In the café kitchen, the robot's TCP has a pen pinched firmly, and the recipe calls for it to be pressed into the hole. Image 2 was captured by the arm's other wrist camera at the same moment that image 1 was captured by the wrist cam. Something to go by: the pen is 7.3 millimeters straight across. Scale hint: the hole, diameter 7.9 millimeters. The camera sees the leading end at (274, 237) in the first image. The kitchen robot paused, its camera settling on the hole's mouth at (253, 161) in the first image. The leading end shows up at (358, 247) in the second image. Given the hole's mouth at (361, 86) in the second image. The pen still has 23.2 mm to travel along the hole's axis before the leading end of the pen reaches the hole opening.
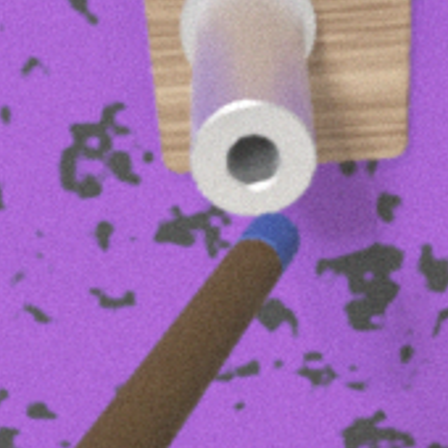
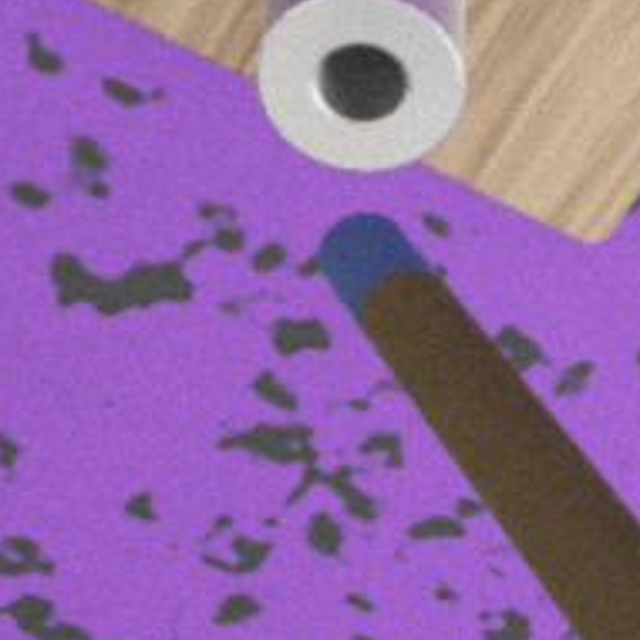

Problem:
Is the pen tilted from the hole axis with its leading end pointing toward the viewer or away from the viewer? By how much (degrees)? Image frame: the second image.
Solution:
Away, 7°
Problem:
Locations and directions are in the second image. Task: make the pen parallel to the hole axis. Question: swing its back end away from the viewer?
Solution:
Yes
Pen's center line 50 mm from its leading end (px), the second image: (612, 581)
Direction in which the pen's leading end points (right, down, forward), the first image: [0.26, -0.51, 0.82]
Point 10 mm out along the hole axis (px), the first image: (255, 198)
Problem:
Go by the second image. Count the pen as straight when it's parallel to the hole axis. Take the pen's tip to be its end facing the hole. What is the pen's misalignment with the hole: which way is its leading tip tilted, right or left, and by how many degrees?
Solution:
Left, 19 degrees
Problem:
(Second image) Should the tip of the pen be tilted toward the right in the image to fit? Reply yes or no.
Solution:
yes
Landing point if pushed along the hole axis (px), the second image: (368, 116)
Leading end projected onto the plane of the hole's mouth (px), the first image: (269, 148)
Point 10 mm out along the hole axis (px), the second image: (357, 137)
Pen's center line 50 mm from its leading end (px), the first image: (164, 390)
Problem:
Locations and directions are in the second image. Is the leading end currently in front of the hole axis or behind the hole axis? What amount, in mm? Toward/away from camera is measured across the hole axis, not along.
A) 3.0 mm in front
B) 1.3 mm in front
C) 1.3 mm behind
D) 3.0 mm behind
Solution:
D
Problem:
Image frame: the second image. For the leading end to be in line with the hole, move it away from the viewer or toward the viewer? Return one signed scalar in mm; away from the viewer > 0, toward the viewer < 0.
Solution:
-3.0
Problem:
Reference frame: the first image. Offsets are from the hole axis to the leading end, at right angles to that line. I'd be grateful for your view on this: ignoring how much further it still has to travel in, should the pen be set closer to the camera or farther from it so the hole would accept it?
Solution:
farther
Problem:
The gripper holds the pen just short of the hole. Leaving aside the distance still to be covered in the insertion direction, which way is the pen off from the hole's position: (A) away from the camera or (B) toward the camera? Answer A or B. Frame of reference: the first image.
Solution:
B
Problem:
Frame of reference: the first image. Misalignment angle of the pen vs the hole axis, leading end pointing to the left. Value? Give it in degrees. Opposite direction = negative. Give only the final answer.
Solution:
-14
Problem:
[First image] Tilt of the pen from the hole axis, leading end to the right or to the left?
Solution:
Right
